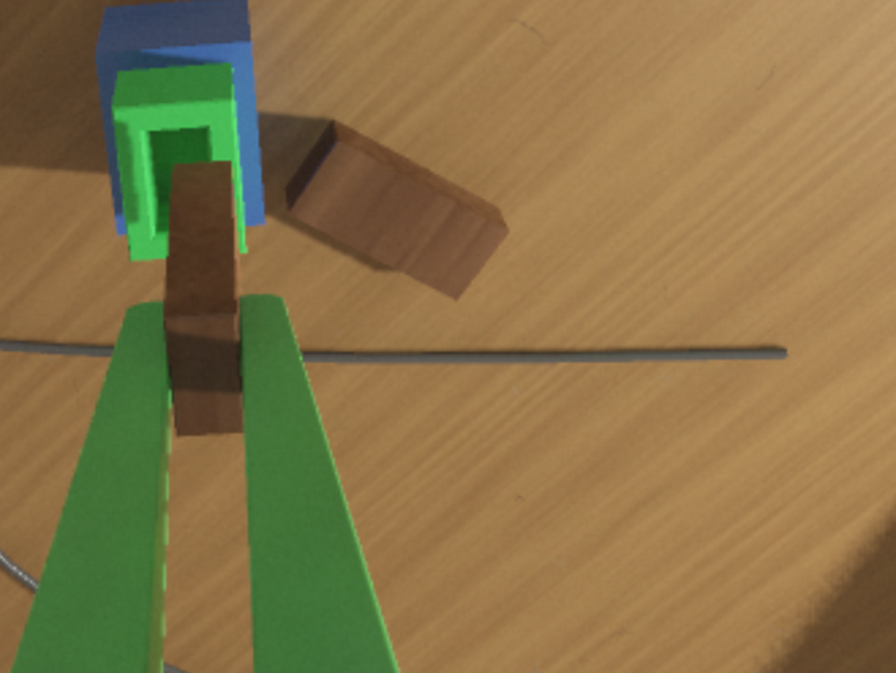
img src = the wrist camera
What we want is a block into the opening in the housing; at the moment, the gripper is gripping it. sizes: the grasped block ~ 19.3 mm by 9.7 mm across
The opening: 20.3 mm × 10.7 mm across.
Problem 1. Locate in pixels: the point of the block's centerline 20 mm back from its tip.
[206, 281]
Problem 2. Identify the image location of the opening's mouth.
[180, 183]
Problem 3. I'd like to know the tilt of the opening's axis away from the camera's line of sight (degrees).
30
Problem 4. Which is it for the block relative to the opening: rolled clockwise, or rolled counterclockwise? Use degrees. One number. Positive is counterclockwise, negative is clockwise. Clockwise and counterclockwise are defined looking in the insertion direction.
0
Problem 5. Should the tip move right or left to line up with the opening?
Left
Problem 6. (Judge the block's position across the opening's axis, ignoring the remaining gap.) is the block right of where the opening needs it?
yes
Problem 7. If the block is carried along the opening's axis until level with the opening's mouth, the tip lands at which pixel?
[206, 185]
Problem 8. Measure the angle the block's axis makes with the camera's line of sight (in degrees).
31
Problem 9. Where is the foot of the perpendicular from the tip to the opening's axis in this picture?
[179, 209]
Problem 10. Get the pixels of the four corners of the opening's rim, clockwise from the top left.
[143, 133], [206, 128], [215, 231], [155, 235]
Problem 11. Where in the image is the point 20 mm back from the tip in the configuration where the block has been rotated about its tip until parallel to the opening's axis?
[206, 281]
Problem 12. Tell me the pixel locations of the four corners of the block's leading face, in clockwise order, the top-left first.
[175, 165], [229, 161], [237, 257], [185, 261]
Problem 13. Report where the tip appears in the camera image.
[206, 212]
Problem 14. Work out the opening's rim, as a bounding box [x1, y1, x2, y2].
[143, 128, 215, 235]
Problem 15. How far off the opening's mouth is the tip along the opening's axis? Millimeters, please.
8.8 mm
